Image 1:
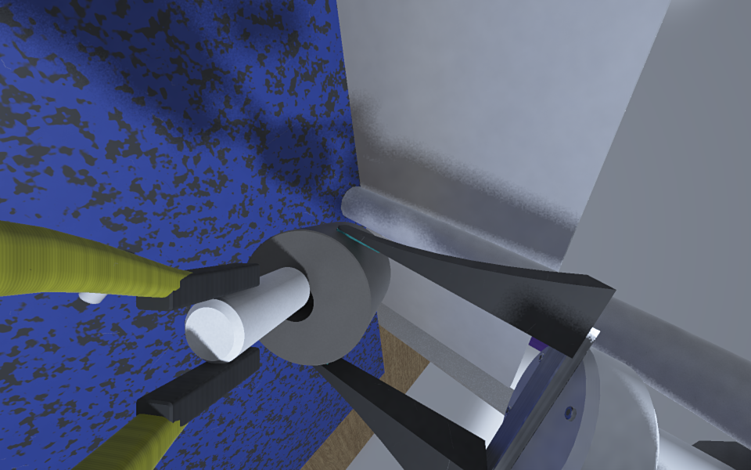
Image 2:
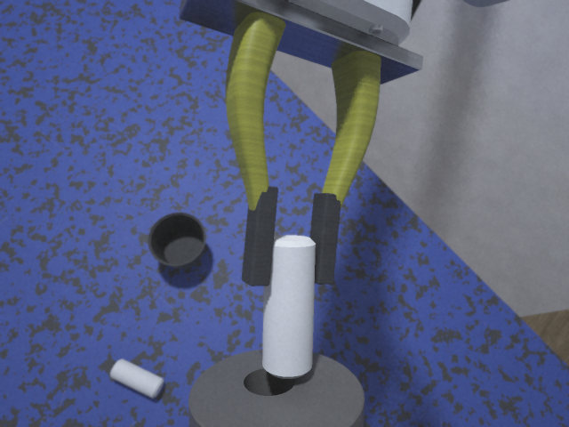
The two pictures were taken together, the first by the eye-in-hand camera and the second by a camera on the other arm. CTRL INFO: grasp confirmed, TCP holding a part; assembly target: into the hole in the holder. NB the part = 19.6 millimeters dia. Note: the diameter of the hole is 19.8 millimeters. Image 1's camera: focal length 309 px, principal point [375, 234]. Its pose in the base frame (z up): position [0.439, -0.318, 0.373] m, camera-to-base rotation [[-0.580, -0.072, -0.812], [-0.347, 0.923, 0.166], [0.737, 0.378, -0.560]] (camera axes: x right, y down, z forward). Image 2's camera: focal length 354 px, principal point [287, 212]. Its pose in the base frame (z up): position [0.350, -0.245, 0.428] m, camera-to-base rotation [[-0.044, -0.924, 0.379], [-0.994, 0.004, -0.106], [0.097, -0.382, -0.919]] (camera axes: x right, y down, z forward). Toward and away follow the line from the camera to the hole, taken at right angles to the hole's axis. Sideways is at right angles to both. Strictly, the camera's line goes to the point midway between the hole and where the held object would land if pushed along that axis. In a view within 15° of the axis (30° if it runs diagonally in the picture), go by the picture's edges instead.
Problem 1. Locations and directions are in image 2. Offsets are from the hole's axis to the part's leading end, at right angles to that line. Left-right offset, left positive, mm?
-7.0 mm
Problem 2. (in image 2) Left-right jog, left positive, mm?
7.0 mm
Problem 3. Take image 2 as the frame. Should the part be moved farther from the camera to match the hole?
No
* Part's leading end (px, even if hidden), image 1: [290, 287]
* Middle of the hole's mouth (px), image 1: [293, 301]
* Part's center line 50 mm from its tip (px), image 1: [213, 332]
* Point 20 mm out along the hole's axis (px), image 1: [271, 316]
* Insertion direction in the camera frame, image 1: [0.19, -0.10, 0.98]
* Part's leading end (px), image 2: [287, 368]
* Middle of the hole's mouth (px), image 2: [269, 380]
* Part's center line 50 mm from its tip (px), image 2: [289, 242]
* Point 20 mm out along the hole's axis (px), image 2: [269, 330]
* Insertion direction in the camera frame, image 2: [0.00, 1.00, 0.07]
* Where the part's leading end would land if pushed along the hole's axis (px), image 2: [287, 377]
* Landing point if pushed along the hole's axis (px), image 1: [294, 285]
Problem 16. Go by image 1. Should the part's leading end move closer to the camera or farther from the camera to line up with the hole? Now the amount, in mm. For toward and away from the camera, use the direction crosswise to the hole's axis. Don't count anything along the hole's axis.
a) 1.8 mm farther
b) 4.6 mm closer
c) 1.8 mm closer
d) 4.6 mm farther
d
